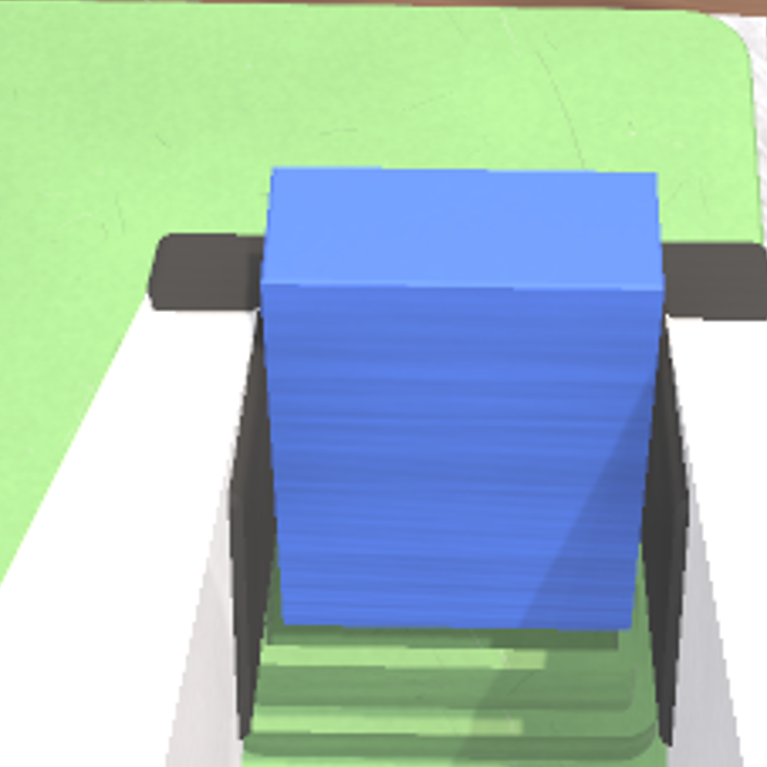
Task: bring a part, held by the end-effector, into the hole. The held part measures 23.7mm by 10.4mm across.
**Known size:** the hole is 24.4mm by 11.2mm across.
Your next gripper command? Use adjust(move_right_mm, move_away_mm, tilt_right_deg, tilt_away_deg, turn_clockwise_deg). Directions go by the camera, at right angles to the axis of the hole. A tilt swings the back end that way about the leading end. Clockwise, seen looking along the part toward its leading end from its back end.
adjust(-1.0, 0.0, 0, -10, 0)

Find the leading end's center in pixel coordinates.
[458, 570]

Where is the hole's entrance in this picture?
[443, 577]

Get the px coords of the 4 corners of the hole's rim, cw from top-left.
[273, 506], [615, 511], [618, 651], [264, 645]

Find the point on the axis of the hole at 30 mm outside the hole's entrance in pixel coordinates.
[444, 332]

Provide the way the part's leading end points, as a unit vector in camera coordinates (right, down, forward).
[-0.01, 0.69, 0.72]

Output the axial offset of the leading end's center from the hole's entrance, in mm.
1.0

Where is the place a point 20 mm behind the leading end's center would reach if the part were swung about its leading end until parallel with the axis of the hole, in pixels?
[460, 414]

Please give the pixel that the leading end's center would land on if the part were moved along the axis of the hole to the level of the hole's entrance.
[457, 578]
